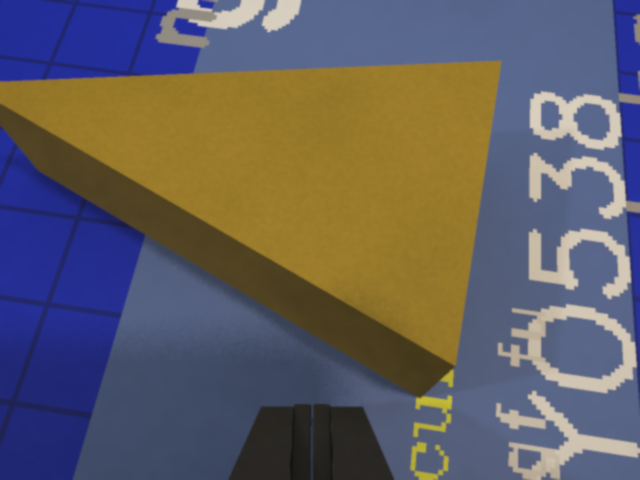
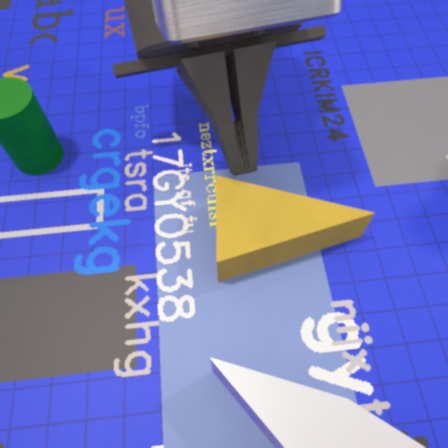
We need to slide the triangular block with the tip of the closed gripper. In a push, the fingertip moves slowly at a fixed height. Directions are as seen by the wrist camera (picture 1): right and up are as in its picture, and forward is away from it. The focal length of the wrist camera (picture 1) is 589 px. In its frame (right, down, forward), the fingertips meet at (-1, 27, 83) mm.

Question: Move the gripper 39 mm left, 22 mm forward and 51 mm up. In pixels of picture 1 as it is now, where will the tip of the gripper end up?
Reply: (91, 107)

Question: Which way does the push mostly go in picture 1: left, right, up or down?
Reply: up

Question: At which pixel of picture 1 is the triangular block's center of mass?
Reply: (301, 198)

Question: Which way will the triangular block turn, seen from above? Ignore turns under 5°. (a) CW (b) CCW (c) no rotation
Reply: a
